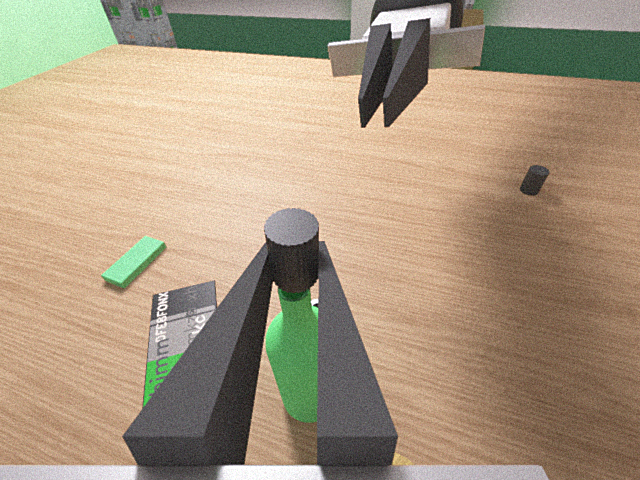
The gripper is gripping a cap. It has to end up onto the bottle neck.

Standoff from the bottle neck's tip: 7.5 mm
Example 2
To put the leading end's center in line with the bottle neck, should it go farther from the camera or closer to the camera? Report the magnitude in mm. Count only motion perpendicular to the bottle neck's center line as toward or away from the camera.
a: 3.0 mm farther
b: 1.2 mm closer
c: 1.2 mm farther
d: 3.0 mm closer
b
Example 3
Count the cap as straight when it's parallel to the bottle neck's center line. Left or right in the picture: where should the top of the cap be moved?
Left
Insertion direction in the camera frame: [0.04, 0.70, 0.71]
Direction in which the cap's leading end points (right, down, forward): [0.00, 0.70, 0.71]
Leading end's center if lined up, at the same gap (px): [292, 276]
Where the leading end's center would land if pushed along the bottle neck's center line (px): [297, 284]
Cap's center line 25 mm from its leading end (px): [291, 229]
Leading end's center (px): [295, 273]
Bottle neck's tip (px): [293, 287]
